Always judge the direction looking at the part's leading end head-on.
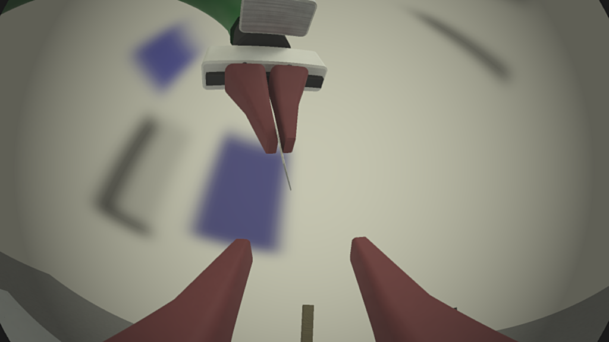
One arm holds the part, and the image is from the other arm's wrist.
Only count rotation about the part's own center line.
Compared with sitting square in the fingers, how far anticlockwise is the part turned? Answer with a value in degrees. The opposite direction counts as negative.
18
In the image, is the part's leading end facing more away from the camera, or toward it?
toward
